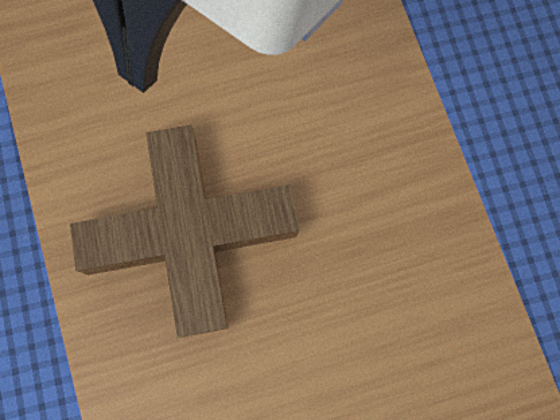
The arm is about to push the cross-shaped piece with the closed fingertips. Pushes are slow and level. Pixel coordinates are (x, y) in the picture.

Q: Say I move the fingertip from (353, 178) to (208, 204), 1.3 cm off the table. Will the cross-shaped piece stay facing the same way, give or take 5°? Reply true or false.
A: false
